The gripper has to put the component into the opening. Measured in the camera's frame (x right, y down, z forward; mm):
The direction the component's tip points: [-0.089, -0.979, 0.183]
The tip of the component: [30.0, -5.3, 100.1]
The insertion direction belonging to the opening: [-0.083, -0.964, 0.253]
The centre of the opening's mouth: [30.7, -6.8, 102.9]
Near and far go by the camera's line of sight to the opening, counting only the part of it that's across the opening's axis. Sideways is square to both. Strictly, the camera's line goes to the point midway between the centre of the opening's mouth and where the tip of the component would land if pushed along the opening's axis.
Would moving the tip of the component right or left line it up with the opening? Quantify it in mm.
0 mm
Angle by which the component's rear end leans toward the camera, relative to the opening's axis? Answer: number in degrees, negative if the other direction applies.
-4
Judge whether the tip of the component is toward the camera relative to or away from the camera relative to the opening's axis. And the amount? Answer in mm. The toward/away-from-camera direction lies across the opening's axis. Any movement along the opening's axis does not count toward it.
2 mm toward
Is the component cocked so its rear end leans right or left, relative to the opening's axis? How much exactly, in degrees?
1° left
